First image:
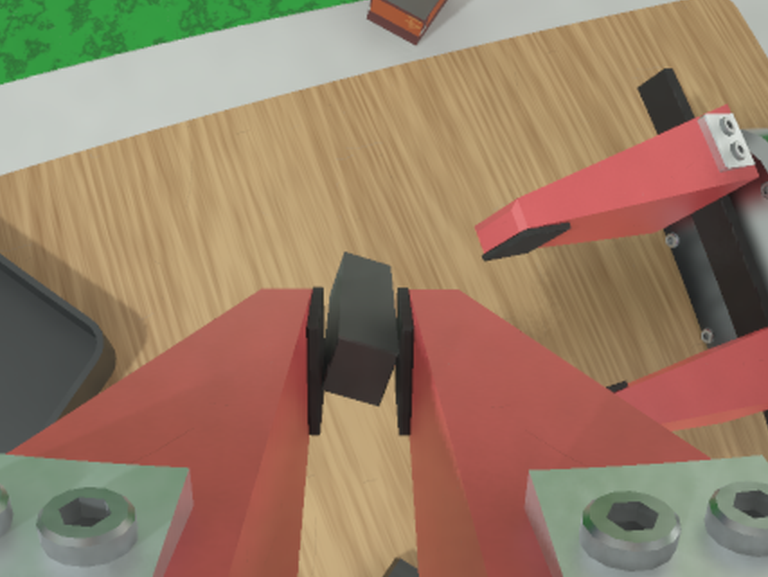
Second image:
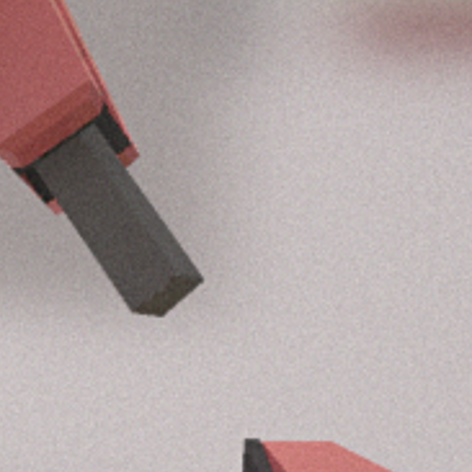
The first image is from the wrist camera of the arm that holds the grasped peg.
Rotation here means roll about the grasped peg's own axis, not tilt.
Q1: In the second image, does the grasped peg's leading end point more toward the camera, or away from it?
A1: Toward
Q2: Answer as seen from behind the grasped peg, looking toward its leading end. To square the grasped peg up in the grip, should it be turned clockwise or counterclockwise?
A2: Counterclockwise
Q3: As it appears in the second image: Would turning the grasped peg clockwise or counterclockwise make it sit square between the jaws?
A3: Clockwise
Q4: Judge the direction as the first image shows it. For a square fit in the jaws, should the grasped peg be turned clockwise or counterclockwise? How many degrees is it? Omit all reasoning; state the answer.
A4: 18° counterclockwise
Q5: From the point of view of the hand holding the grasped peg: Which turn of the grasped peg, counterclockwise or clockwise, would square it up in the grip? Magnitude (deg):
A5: 18° counterclockwise
